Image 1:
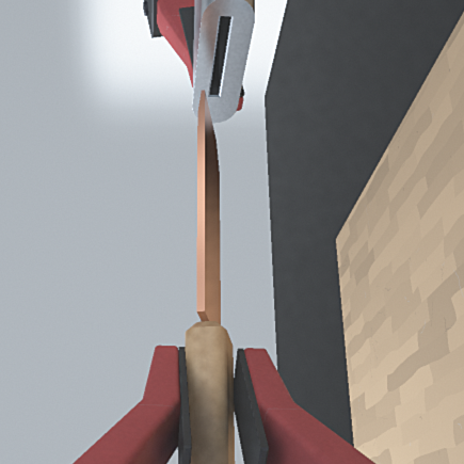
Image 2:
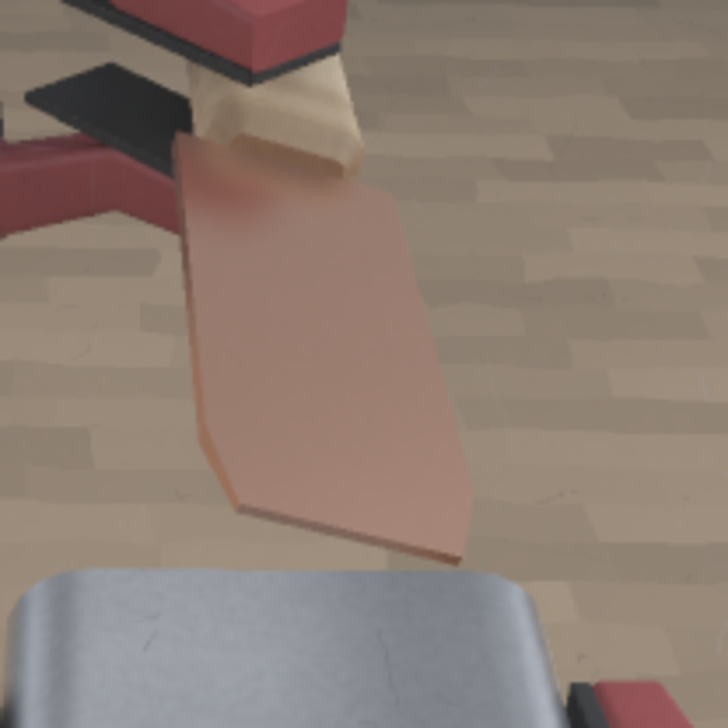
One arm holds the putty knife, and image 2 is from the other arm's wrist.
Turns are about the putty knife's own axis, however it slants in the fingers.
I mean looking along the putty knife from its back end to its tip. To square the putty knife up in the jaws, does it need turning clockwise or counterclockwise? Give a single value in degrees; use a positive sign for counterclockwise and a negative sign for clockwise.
-16.0
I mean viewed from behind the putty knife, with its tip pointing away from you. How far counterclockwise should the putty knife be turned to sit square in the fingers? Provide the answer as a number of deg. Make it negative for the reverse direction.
-16.0
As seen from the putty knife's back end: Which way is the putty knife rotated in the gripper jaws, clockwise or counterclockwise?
Counterclockwise
